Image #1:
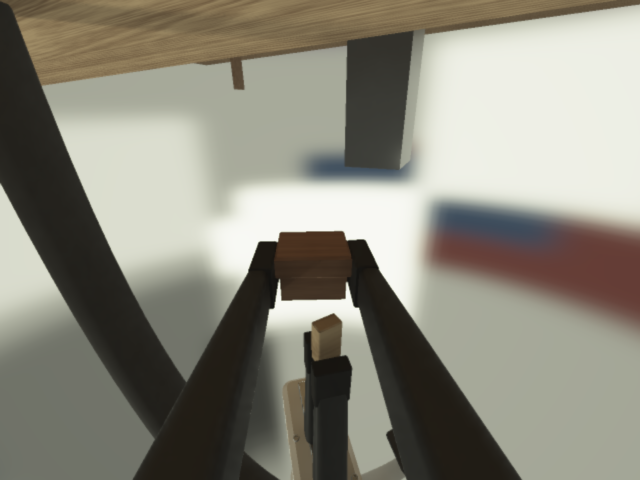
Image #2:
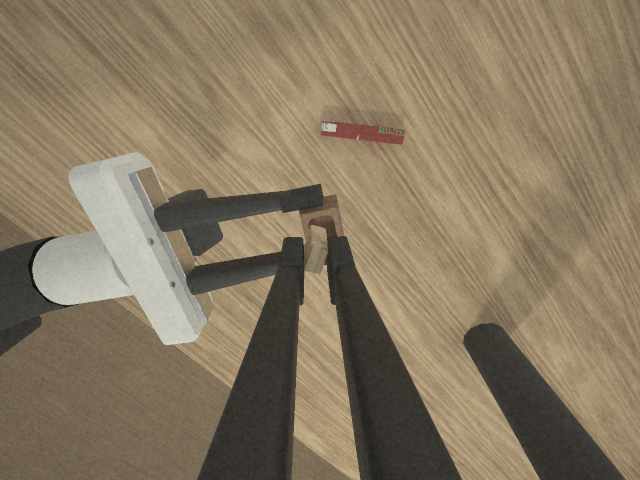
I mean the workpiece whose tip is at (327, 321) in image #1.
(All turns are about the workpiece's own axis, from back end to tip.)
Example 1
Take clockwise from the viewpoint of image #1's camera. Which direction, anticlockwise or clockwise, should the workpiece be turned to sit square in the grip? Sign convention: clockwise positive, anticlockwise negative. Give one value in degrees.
+17

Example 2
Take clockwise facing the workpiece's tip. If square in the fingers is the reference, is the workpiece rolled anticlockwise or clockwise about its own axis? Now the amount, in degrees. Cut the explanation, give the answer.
Anticlockwise, 17°

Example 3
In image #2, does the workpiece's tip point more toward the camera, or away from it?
Away
